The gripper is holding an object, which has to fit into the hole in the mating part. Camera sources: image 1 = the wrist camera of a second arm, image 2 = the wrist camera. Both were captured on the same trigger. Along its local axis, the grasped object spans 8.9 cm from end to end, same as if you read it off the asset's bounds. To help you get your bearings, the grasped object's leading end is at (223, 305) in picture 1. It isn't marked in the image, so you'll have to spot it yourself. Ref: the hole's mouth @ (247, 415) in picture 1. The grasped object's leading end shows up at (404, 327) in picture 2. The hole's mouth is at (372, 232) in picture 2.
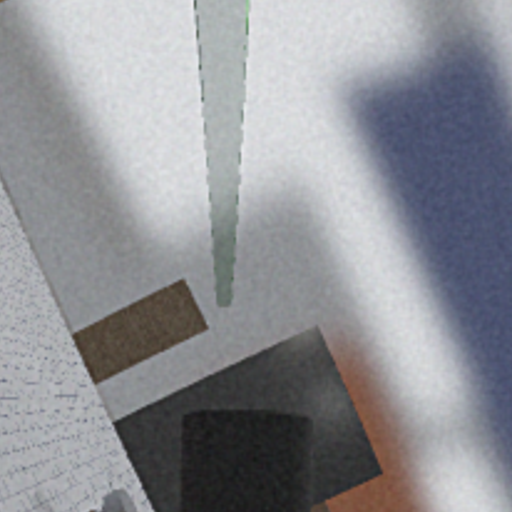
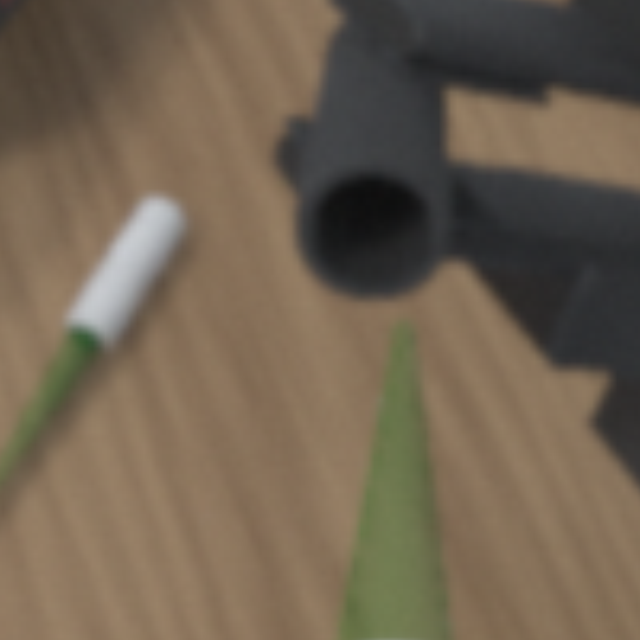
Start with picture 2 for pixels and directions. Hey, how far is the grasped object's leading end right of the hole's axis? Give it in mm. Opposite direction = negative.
3

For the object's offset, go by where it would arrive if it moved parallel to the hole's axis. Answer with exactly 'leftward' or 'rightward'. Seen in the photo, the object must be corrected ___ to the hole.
leftward
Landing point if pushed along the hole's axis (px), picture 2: (406, 271)
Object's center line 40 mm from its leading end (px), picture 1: (222, 19)
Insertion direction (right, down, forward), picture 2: [0.09, -0.51, 0.85]

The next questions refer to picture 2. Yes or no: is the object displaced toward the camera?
No

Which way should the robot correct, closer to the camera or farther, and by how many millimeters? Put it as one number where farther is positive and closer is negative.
-4 mm
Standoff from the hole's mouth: 12 mm

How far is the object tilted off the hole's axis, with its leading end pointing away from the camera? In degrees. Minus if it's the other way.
-1

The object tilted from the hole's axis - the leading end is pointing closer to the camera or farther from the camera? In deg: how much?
Closer, 1°
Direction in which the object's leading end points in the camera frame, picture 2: [0.09, -0.53, 0.84]
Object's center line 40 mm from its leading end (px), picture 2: (396, 605)
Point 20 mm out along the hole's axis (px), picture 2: (365, 328)
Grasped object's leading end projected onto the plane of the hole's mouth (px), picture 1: (221, 411)
